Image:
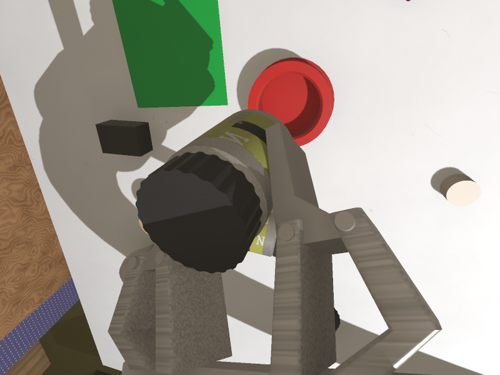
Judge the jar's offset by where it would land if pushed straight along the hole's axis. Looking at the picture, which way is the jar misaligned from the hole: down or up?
Down

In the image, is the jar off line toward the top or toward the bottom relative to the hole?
Toward the bottom

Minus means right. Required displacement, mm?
-6.3 mm

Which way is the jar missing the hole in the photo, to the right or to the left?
It's missing it to the left.

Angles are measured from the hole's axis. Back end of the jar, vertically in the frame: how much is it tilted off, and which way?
4°, down

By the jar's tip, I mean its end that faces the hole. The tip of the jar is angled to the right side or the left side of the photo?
It is angled to the right side.
